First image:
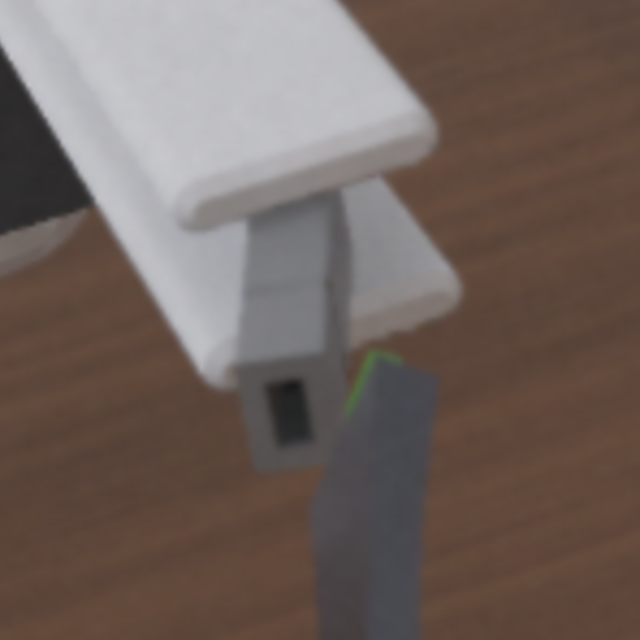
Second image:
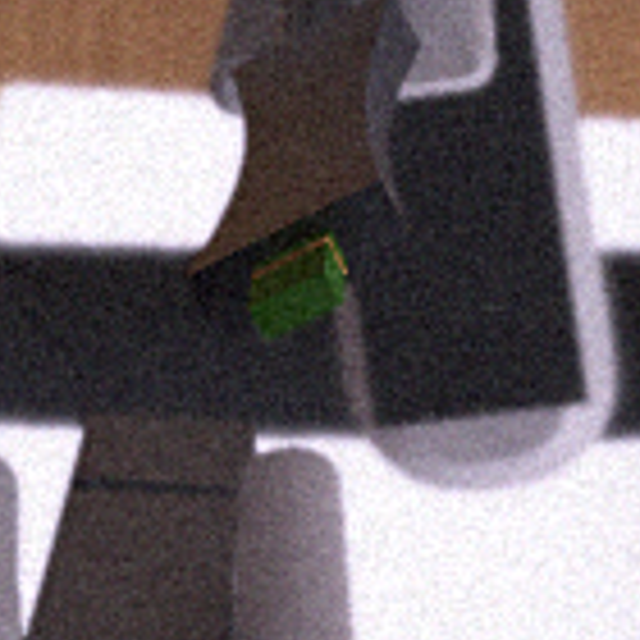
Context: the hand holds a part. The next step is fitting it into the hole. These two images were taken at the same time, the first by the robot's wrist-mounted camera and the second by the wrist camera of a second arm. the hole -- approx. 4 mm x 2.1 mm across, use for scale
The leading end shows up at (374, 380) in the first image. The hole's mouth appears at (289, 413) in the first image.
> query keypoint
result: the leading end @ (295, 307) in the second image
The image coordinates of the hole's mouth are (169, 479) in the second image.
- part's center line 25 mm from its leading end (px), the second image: (315, 141)
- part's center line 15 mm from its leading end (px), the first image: (370, 548)
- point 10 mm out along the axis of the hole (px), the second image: (187, 392)

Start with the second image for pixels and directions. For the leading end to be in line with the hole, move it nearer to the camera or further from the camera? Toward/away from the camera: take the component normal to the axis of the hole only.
further

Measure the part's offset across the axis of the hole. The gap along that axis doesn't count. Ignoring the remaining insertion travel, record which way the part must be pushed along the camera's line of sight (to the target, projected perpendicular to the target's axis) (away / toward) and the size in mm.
Away, 6 mm
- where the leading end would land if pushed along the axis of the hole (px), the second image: (289, 352)
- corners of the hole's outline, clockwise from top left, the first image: (263, 383), (302, 377), (316, 442), (276, 448)
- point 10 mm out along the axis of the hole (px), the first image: (282, 519)

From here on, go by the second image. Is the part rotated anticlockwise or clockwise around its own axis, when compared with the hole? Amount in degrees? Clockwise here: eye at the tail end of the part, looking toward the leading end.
30° clockwise

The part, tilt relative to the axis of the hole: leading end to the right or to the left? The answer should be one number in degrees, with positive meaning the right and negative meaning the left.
0

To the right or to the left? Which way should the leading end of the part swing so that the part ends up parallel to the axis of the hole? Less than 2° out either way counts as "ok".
ok
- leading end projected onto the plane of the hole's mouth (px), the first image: (375, 325)
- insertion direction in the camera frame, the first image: [-0.03, -0.43, 0.90]
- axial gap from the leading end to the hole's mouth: 6 mm
